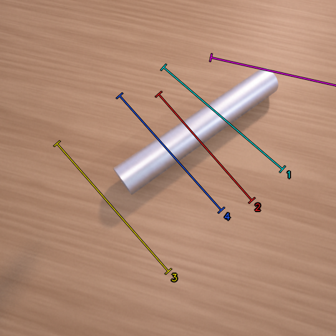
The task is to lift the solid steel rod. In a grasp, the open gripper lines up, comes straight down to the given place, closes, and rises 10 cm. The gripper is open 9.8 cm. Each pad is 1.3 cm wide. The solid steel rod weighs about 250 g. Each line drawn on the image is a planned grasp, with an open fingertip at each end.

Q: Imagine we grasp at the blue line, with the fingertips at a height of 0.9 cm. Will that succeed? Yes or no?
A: Yes
